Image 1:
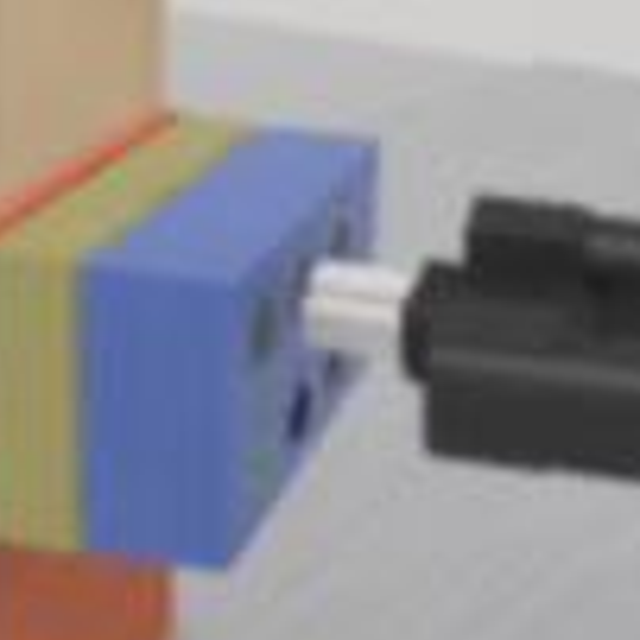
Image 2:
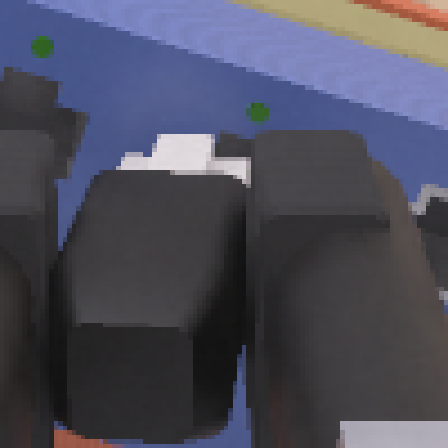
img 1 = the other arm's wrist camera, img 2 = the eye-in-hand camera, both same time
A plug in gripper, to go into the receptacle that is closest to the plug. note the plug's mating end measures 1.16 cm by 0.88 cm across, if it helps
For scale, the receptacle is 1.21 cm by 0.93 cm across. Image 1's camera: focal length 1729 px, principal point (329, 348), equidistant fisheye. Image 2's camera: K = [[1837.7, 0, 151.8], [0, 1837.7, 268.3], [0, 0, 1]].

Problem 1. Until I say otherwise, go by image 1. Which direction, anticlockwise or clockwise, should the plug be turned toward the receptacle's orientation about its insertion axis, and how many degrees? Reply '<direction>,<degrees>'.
clockwise,17.6
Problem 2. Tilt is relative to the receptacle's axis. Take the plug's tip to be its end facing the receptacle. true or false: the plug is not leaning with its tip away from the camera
false
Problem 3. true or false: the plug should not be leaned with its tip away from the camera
true
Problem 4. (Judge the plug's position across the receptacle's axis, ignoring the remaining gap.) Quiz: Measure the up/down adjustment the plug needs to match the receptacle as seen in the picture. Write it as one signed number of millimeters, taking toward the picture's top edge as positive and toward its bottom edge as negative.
+1 mm
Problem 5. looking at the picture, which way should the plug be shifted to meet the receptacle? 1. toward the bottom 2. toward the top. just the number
2
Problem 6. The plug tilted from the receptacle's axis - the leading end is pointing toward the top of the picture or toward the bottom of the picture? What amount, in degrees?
Up, 2.5 degrees
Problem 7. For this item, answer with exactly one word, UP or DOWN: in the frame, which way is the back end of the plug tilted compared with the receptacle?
DOWN
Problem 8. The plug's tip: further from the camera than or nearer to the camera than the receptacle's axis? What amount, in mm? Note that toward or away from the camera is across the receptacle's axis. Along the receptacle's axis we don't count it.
Nearer, 4 mm
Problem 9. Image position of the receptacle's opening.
(303, 291)
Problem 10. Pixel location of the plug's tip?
(316, 302)
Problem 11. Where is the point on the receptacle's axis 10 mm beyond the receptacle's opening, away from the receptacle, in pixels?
(369, 299)
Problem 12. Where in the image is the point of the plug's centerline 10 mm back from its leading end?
(381, 313)
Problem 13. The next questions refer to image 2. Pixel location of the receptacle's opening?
(228, 192)
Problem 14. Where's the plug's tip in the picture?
(186, 189)
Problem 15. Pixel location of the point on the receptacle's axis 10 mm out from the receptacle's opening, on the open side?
(233, 233)
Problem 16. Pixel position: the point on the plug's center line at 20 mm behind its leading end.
(163, 269)
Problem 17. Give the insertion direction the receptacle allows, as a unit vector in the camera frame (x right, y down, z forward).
[0.00, -0.41, 0.91]
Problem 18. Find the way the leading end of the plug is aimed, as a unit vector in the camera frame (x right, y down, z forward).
[0.11, -0.37, 0.92]
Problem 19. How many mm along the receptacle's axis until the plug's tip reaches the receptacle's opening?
3 mm
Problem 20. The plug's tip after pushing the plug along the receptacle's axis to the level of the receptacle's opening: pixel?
(186, 177)
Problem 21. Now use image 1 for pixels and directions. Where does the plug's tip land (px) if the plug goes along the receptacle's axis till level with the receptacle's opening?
(295, 299)
